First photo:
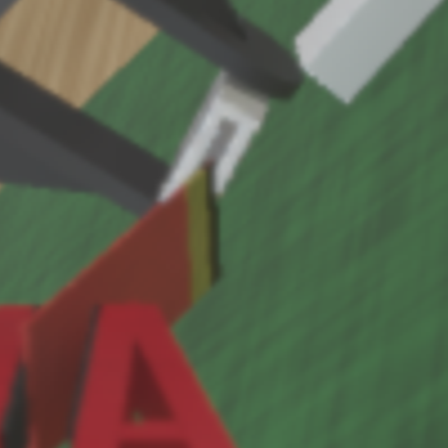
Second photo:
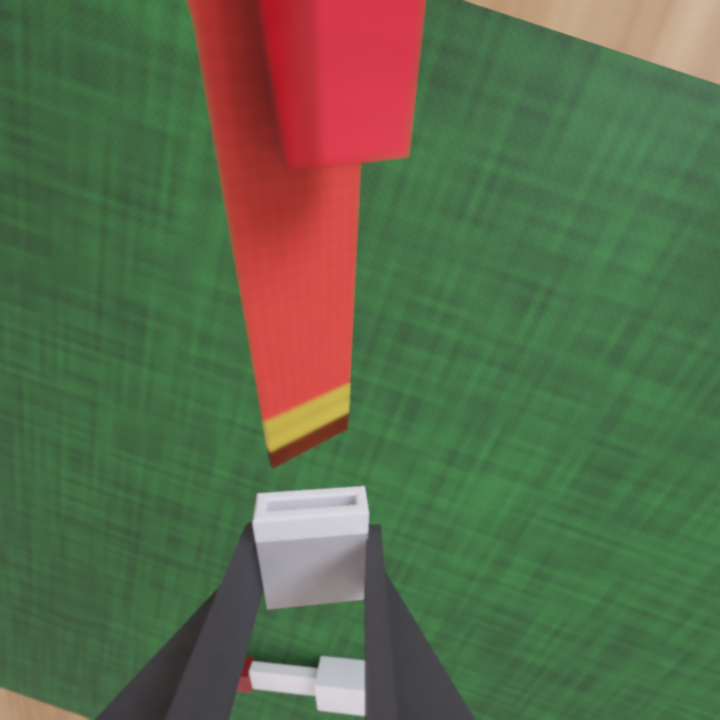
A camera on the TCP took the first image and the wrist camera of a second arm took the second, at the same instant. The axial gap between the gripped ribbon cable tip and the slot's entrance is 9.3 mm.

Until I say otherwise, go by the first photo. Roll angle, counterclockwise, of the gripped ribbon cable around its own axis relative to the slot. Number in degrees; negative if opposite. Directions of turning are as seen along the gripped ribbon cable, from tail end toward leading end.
30.2

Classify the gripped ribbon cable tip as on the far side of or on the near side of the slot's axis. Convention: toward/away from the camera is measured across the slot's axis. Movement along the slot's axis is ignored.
far side

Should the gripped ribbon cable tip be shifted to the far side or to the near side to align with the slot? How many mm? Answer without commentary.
0.6 mm to the near side

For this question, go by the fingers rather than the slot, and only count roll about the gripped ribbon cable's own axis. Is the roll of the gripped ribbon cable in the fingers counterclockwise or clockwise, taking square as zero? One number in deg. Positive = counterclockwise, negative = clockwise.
1.0

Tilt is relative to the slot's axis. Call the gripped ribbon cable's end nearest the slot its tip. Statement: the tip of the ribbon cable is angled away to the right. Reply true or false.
true

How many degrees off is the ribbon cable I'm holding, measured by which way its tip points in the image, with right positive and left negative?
11.1°

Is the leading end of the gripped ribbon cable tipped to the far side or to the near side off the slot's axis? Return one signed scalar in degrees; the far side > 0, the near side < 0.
1.8

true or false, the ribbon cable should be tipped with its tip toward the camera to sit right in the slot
true

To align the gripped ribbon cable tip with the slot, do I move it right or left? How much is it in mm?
2.5 mm left

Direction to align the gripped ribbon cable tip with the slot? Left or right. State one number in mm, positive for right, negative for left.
-2.5
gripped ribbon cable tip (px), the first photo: [214, 218]
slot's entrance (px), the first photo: [204, 174]
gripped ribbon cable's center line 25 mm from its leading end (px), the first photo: [139, 291]
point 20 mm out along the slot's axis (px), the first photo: [181, 244]
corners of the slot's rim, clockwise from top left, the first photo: [225, 118], [241, 126], [184, 229], [168, 221]
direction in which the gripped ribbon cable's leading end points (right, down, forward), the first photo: [0.26, -0.34, 0.90]
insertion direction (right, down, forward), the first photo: [0.09, -0.44, 0.90]
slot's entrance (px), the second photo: [311, 501]
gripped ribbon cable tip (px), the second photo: [310, 445]
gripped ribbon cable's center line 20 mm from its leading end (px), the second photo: [305, 340]
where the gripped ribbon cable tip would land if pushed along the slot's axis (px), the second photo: [312, 489]
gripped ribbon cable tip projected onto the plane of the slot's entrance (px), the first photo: [224, 186]
